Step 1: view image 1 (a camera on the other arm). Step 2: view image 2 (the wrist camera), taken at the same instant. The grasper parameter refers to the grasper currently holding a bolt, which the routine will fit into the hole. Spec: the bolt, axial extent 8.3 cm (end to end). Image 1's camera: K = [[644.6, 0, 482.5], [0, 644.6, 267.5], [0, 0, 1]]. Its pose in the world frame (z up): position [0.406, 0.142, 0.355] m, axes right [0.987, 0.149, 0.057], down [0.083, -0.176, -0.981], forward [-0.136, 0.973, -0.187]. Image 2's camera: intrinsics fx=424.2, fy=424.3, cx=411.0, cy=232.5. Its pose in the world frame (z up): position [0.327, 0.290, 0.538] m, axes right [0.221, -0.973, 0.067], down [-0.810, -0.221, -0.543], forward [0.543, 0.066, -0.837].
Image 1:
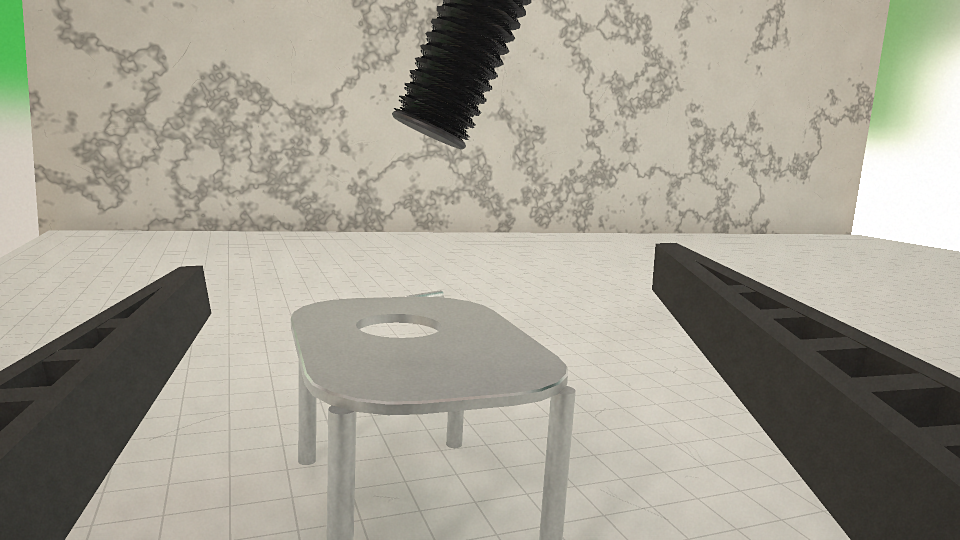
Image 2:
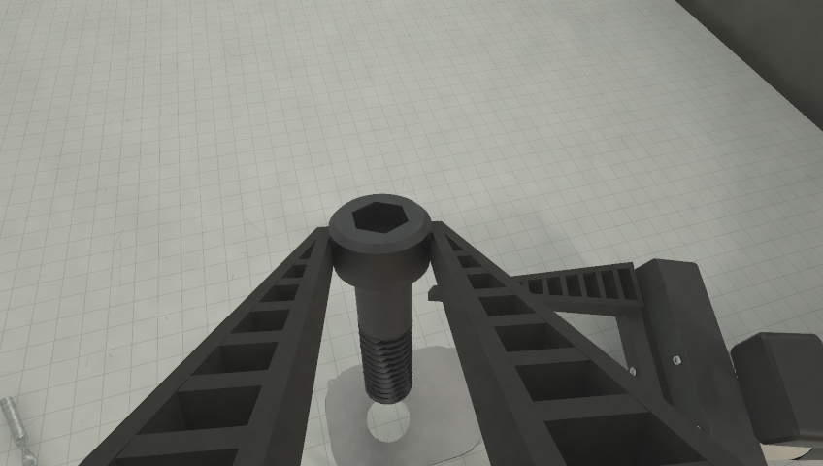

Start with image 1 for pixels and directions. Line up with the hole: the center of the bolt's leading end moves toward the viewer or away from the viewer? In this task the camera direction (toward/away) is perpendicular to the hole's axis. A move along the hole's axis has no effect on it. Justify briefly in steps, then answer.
Bottom at (428, 133), hole at (399, 325)
Gap along the axis ≈ 47.8 mm
Pushed straight in, it lands at (420, 324)
Its miss has a component of 1.0 px away from the viewer
Scale that way ≈ 1.1 px/mm
Offset = 1.0 / 1.1 = 0.9 mm
Answer: toward
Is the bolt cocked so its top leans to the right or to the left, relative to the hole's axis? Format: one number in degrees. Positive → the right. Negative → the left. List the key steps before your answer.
Bottom at (428, 133)
30 mm back along its center line: (479, 16)
If it were straight, that would be at (433, 1)
The difference has a component of 47.0 px to the right
At about 4.27 px/mm, that's 47.0 / 4.27 = 11.0 mm
Its top leans asin(11.0 / 30) = 22° that way, so its bottom points to the left
Answer: 22
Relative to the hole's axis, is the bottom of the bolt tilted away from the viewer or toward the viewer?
toward
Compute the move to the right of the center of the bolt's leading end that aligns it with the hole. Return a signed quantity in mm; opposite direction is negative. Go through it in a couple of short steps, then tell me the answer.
Bottom at (428, 133), hole at (399, 325)
Gap along the axis ≈ 47.8 mm
Pushed straight in, it lands at (420, 324)
Its miss has a component of 20.9 px to the right
Scale that way ≈ 3.97 px/mm
Offset = 20.9 / 3.97 = 5.3 mm
Answer: -5.3
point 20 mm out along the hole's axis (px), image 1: (401, 246)
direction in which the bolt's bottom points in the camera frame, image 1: [-0.41, 0.91, 0.08]
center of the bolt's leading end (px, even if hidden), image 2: (388, 384)
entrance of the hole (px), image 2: (388, 418)
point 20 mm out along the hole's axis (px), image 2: (389, 410)
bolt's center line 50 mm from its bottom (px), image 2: (384, 296)
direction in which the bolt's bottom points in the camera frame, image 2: [0.00, 0.81, 0.58]
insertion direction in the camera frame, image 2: [-0.07, 0.54, 0.84]
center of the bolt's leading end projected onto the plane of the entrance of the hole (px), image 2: (386, 407)
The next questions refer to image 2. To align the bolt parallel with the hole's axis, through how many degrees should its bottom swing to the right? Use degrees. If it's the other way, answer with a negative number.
-4
